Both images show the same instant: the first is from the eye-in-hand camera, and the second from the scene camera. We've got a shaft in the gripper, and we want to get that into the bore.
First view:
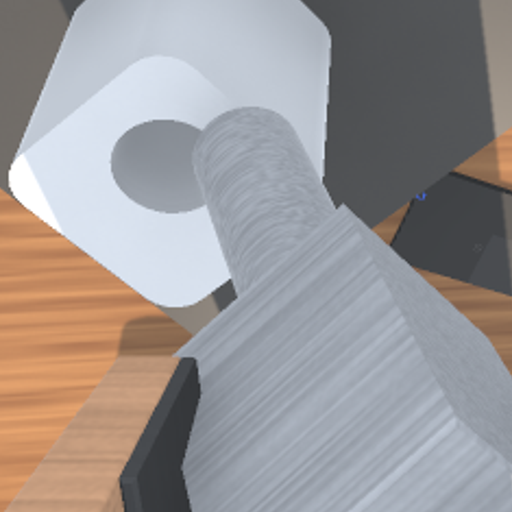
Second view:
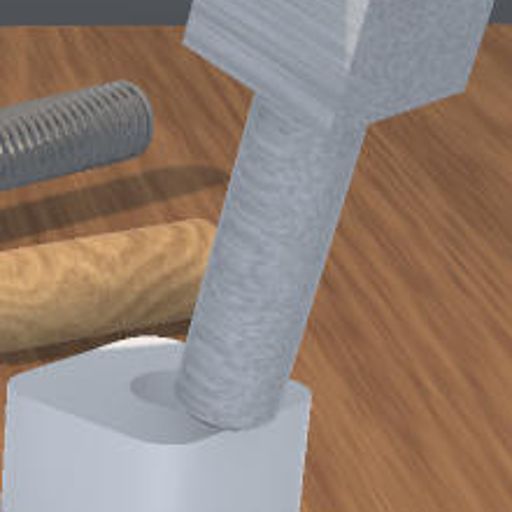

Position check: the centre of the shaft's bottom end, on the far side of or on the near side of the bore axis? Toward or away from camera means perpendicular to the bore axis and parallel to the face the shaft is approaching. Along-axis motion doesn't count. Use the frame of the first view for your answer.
Near side
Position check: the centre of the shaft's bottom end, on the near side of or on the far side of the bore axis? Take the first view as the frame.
Near side
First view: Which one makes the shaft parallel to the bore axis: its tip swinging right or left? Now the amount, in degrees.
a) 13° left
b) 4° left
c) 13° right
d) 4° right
c
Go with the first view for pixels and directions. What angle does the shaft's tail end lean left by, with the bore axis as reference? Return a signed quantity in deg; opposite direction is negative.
-13
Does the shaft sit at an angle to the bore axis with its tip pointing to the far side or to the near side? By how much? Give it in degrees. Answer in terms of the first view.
10° to the far side
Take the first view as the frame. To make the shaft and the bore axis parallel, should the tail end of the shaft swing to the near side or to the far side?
Far side
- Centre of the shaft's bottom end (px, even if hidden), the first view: (245, 151)
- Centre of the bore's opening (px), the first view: (168, 167)
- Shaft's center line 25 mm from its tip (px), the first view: (279, 231)
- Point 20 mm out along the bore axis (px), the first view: (149, 248)
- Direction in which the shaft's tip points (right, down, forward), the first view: [-0.38, -0.43, 0.82]
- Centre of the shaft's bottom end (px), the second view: (223, 406)
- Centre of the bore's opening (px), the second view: (184, 389)
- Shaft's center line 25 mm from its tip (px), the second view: (267, 257)
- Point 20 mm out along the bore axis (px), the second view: (196, 257)
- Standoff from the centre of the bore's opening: 2 mm
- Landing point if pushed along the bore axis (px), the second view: (222, 417)
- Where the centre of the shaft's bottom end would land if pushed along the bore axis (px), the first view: (246, 144)
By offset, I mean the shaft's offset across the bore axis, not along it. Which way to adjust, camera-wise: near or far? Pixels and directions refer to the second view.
Far.
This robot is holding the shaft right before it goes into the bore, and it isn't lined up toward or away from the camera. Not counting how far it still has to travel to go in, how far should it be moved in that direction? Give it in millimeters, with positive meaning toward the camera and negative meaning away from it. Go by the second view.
-10 mm
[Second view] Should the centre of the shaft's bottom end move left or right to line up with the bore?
Left
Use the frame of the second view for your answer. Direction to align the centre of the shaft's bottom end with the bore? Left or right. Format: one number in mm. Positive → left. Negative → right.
6
